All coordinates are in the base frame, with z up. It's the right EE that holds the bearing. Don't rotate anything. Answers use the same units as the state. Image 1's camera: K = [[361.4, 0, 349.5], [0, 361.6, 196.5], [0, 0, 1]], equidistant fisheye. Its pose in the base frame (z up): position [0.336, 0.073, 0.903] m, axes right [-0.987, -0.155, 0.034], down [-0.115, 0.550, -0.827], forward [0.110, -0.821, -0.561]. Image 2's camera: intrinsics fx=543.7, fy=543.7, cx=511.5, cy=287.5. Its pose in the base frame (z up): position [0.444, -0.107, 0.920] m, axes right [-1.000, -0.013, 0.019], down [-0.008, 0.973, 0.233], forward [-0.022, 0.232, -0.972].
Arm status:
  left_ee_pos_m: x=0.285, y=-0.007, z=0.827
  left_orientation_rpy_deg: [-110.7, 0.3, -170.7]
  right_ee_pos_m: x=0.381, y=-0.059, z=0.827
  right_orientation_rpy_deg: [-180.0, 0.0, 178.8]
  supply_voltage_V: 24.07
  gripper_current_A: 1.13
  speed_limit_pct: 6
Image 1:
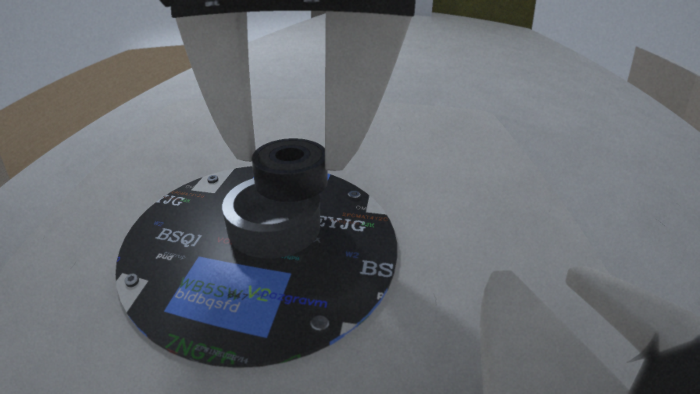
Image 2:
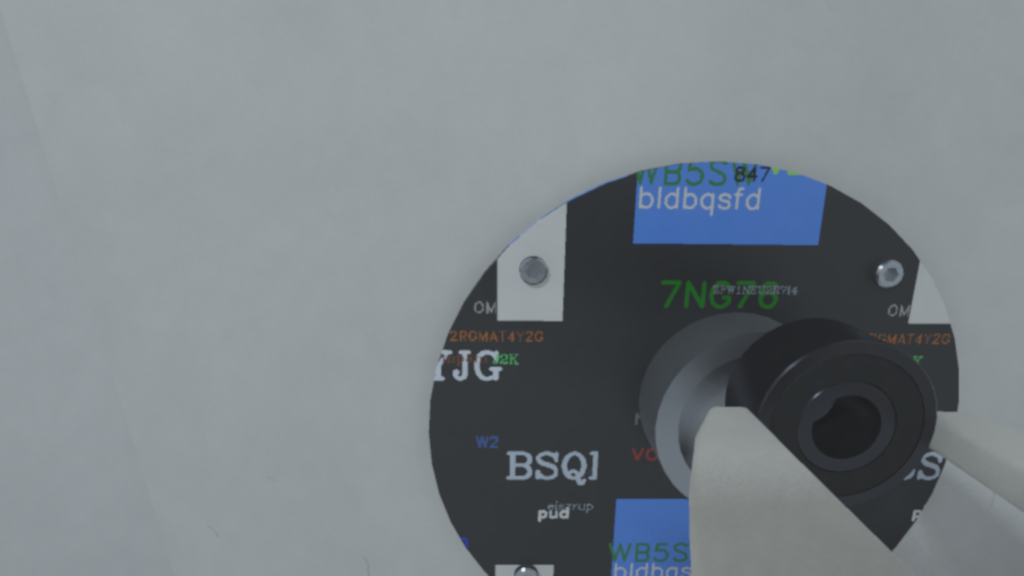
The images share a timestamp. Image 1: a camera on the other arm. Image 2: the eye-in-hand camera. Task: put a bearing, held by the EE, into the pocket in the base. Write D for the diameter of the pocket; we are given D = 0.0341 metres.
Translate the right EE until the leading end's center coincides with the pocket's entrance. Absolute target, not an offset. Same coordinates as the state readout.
x=0.388, y=-0.049, z=0.822
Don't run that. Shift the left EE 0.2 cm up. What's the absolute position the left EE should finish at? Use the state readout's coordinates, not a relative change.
x=0.285, y=-0.007, z=0.829
